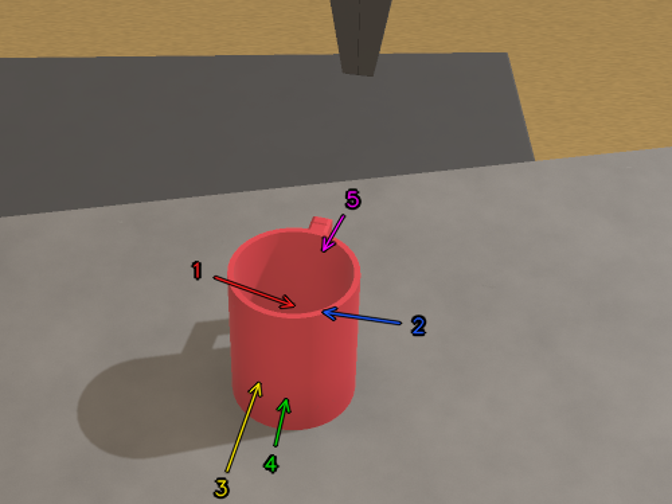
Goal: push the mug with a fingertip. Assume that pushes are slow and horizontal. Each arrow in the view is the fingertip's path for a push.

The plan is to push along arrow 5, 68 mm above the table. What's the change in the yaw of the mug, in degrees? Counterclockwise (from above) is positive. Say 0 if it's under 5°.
0
